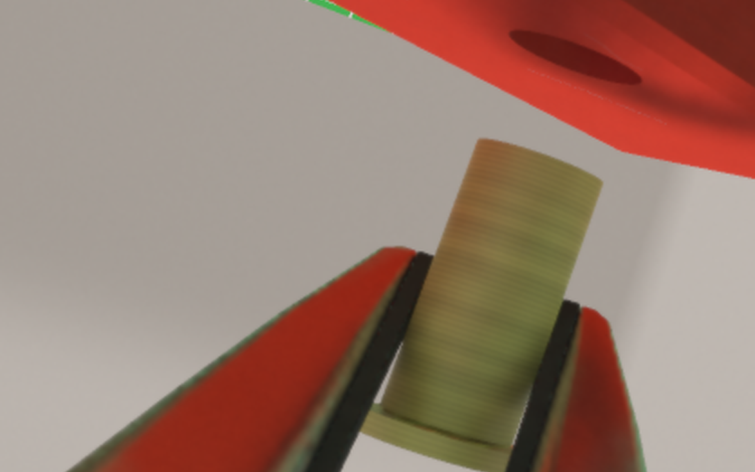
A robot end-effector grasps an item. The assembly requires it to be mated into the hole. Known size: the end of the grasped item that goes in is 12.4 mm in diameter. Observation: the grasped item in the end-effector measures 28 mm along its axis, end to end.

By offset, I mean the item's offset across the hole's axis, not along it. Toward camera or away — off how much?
4.1 mm away from the camera.

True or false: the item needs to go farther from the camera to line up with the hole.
False

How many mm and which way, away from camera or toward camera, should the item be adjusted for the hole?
4.1 mm toward the camera.
